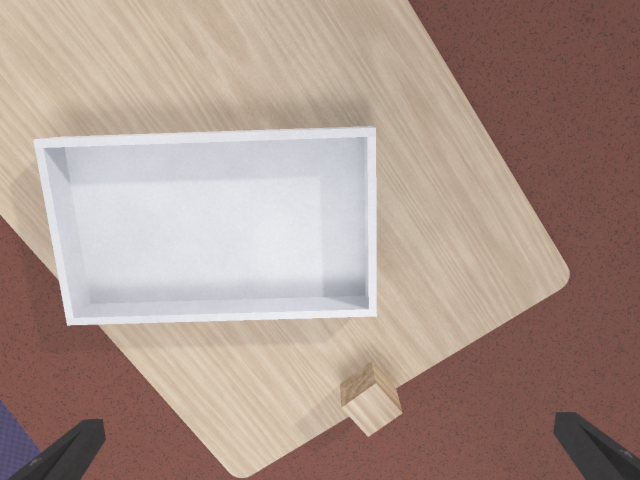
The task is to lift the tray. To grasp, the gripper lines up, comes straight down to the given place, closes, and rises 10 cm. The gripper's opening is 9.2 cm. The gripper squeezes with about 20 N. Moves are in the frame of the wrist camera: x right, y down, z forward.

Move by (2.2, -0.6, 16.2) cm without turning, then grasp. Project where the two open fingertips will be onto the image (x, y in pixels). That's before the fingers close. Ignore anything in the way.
(278, 300) and (449, 297)

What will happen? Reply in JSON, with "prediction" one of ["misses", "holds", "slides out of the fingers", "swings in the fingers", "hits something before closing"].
{"prediction": "hits something before closing"}

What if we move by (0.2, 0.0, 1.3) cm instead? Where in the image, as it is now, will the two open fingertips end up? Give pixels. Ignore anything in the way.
(136, 407) and (533, 401)

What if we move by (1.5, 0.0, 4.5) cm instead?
(221, 370) and (530, 365)

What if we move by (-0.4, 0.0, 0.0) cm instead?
(85, 429) and (535, 422)

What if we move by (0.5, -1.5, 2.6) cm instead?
(167, 333) and (524, 327)

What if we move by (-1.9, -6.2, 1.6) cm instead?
(56, 142) and (443, 134)

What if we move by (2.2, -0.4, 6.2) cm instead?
(253, 345) and (531, 340)
